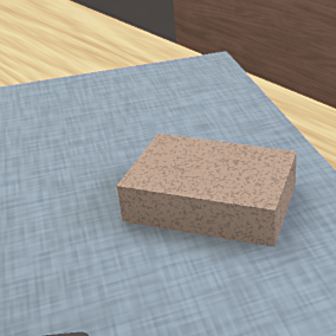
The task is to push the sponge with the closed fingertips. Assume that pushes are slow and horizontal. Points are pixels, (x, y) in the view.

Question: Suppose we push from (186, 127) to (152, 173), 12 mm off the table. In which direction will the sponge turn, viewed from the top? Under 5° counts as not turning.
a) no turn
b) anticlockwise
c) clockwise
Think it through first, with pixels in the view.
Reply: In the view, it goes mostly down.
The center of mass is at (211, 185).
The push's line passes left of the center of mass.
Pushing down, left of the center of mass, turns it counterclockwise.
Answer: b
